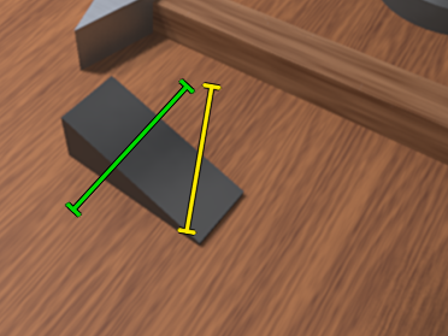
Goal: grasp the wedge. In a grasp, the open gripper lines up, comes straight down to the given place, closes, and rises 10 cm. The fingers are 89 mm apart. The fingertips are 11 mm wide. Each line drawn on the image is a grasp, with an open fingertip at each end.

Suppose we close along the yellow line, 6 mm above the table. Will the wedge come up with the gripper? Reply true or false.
false
